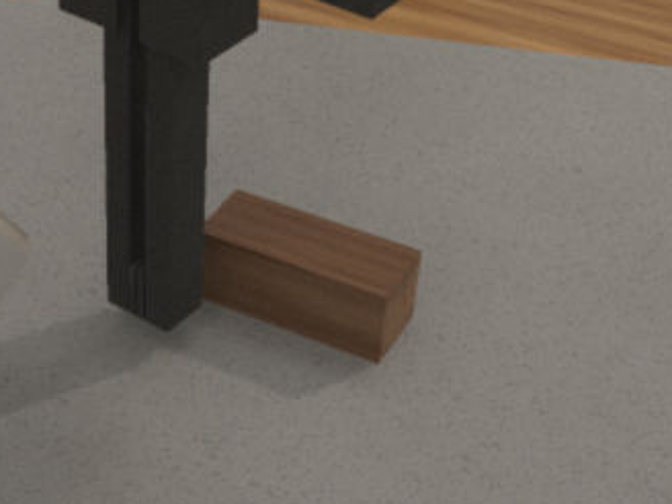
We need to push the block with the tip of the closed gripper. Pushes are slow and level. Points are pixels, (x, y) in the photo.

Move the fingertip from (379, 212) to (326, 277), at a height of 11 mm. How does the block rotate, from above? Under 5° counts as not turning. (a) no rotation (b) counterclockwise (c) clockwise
c
